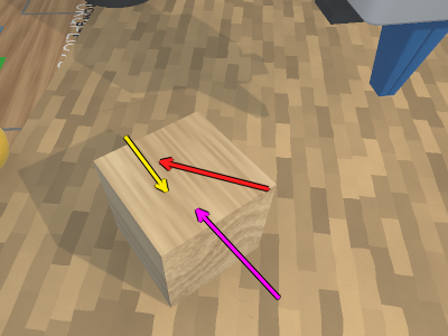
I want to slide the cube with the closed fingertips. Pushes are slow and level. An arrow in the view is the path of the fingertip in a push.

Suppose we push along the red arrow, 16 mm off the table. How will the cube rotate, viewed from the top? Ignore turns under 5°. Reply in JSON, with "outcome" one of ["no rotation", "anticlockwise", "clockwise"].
{"outcome": "anticlockwise"}

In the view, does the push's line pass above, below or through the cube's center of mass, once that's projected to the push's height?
Above it

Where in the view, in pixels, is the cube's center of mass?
(184, 208)

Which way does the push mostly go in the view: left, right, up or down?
left
